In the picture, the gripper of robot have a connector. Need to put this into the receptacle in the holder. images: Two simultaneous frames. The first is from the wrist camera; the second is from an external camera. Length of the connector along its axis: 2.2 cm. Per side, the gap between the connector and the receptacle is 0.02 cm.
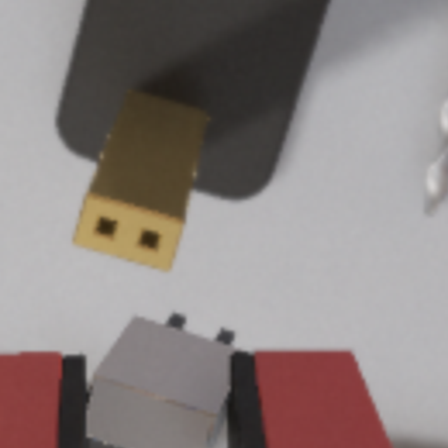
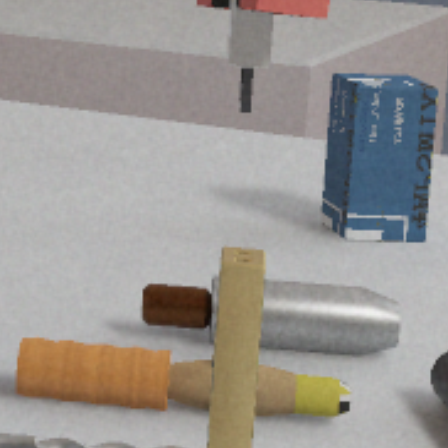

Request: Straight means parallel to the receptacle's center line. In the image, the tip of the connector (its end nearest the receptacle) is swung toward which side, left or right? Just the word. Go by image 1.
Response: right
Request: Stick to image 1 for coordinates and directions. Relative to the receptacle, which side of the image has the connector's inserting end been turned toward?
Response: Right
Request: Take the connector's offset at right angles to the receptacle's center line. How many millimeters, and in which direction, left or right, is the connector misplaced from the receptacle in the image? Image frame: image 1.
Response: 9.9 mm, right
